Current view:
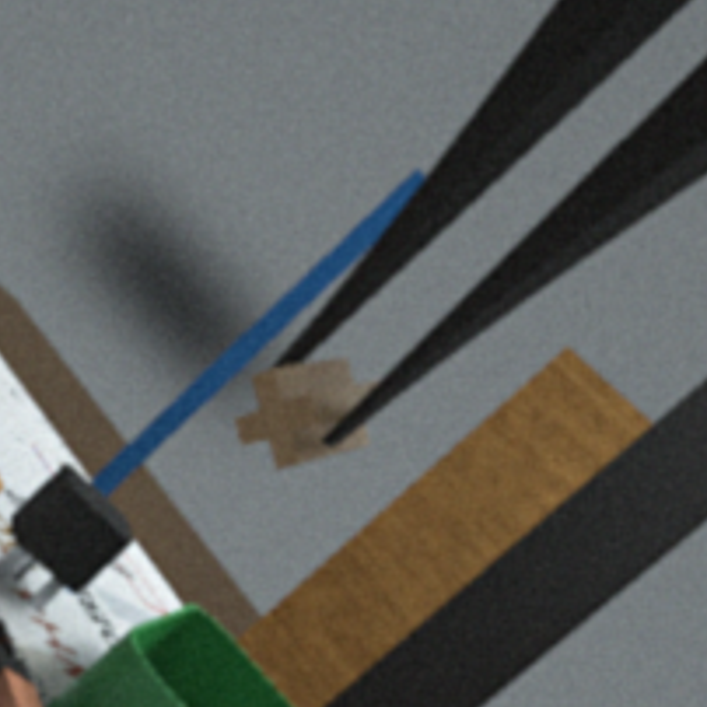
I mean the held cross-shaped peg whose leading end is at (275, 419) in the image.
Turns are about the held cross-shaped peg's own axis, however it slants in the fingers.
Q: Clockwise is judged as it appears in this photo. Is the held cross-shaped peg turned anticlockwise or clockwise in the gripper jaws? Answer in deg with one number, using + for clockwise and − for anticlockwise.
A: 30
